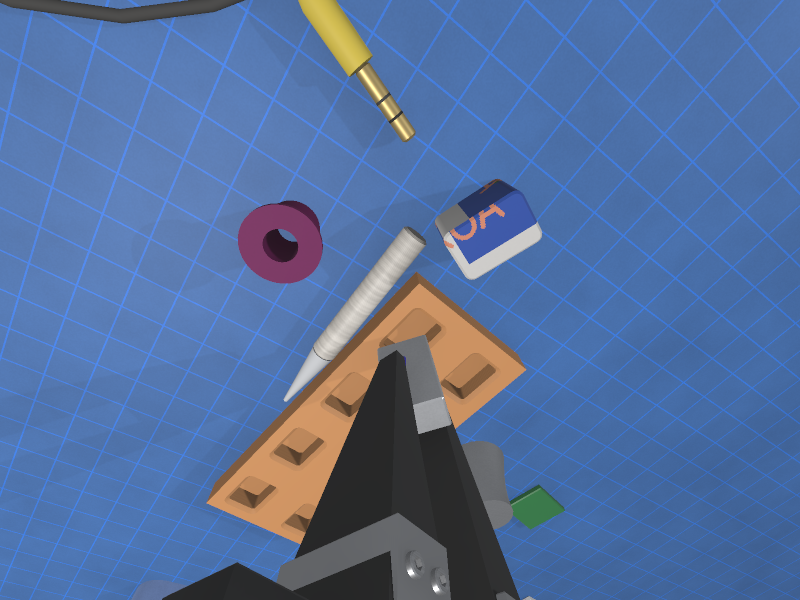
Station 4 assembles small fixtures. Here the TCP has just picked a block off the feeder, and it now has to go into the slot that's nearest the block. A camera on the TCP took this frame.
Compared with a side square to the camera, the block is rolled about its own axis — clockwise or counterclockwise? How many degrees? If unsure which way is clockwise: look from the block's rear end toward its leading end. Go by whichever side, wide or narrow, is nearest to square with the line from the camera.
7° counterclockwise
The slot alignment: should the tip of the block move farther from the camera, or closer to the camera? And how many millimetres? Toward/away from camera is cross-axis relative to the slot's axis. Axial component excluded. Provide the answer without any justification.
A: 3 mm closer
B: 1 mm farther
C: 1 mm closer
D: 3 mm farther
A
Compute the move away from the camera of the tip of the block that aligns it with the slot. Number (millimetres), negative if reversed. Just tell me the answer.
-3
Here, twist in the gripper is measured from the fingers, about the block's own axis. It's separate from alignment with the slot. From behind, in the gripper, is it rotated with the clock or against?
with
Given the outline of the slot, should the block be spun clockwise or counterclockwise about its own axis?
Counterclockwise
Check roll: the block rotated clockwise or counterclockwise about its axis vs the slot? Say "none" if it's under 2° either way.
Clockwise
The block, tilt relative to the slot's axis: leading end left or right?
Left
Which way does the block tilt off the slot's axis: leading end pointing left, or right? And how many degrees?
3° left
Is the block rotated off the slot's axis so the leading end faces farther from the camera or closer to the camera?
Closer
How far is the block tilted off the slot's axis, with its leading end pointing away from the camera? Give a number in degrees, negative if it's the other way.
-3
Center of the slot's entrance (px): (412, 338)
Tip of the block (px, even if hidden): (405, 353)
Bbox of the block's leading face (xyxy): [378, 335, 431, 370]
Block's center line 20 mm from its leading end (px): (411, 382)
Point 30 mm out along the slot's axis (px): (419, 378)
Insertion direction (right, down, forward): [-0.06, -0.45, 0.89]
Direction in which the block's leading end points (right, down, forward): [-0.11, -0.48, 0.87]
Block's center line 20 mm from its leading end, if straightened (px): (408, 381)
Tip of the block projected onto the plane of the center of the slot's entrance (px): (404, 345)
